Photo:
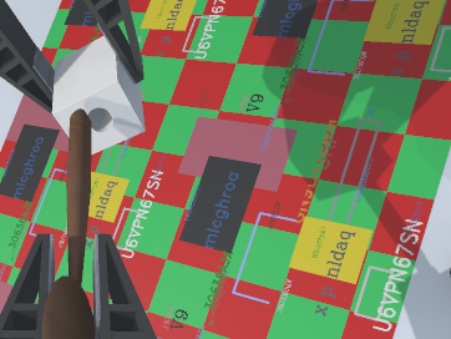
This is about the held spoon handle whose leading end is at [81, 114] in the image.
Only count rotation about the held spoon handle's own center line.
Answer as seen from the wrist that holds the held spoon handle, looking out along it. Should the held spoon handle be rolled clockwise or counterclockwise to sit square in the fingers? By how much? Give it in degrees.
Clockwise, 30°

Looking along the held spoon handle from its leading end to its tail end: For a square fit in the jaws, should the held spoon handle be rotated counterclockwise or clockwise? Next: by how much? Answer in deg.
Counterclockwise, 30°

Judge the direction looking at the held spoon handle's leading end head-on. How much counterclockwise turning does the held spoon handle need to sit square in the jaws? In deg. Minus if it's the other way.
+30

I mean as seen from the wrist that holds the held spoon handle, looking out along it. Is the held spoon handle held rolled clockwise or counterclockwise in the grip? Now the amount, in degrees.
Counterclockwise, 30°
